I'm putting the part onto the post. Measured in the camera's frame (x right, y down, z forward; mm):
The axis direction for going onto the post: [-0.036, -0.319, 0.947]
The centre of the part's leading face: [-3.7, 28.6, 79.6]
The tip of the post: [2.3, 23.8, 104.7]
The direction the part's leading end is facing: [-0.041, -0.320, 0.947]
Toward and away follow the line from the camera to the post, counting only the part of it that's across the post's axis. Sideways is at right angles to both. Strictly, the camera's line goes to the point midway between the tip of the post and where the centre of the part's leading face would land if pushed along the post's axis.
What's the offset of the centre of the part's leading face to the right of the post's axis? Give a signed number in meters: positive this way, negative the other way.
-0.0068
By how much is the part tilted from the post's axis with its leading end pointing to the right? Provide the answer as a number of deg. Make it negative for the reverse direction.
0
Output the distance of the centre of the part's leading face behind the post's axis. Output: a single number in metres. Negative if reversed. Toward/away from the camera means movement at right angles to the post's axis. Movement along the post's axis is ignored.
-0.0037
